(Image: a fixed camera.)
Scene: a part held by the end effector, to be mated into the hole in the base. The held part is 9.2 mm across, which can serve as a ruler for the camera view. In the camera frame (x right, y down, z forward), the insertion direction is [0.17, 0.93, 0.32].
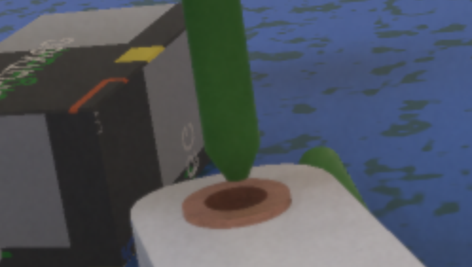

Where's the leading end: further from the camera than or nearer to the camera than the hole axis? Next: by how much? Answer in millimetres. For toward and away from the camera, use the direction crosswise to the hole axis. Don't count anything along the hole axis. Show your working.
Leading end at [237, 177], hole at [235, 198]
Gap along the axis ≈ 1.6 mm
Pushed straight in, it lands at [238, 186]
Its miss has a component of 11.2 px further from the camera
Scale that way ≈ 2.16 px/mm
Offset = 11.2 / 2.16 = 5.2 mm
Final answer: Further, 5.2 mm
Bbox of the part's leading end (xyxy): [226, 173, 248, 181]
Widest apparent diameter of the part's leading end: 23 px
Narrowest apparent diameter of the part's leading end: 8 px
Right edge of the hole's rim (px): [267, 193]
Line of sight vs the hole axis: 69°
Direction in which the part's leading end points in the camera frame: [0.17, 0.93, 0.32]
